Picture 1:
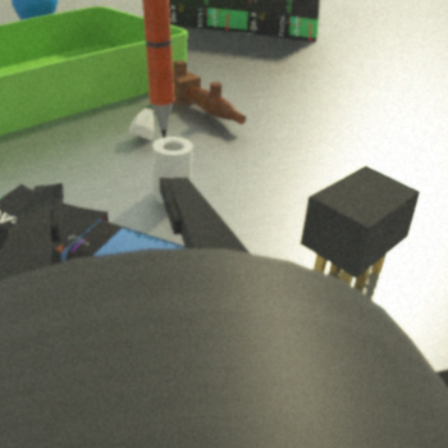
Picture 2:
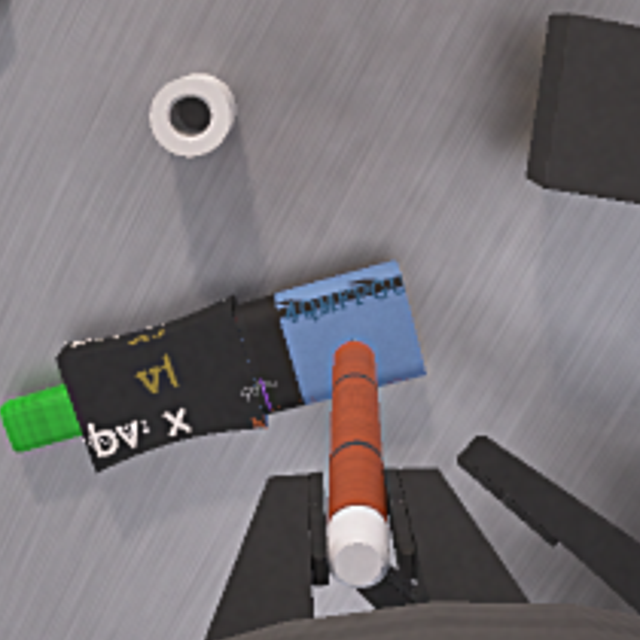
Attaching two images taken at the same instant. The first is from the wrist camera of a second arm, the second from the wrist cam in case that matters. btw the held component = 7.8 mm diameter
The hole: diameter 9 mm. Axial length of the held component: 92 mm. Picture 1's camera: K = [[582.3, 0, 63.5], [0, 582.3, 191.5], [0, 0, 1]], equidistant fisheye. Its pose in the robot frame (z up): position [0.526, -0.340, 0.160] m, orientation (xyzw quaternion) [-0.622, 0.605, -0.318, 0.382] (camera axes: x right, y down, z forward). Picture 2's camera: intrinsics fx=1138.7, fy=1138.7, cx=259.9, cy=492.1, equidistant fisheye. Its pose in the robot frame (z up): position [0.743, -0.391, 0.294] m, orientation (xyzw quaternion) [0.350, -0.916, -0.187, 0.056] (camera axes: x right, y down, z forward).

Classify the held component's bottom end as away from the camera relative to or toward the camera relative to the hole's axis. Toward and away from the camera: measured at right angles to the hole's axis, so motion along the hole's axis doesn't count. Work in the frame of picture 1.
toward

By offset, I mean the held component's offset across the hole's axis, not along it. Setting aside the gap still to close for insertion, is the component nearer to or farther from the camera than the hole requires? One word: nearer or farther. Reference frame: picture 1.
nearer

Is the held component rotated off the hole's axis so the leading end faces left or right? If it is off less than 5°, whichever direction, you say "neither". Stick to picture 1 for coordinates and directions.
neither

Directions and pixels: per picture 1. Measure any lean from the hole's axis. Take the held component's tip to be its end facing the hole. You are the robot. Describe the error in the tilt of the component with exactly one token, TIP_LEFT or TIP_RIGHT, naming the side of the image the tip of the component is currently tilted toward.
TIP_RIGHT
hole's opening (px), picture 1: (173, 145)
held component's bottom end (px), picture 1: (164, 137)
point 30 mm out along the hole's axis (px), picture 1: (173, 79)
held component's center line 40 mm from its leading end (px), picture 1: (156, 16)
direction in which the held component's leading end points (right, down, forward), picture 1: [0.12, 0.86, 0.49]
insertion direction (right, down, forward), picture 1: [0.07, 0.86, 0.51]
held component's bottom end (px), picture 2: (353, 341)
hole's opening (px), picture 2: (189, 116)
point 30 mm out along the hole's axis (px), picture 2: (175, 126)
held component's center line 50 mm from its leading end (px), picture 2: (355, 436)
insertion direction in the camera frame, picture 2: [0.03, -0.38, 0.92]
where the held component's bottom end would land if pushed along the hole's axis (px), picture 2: (347, 307)
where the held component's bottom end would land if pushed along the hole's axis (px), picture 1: (162, 213)

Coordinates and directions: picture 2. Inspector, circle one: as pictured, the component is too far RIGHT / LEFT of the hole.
Right

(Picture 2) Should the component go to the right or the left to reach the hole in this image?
The left
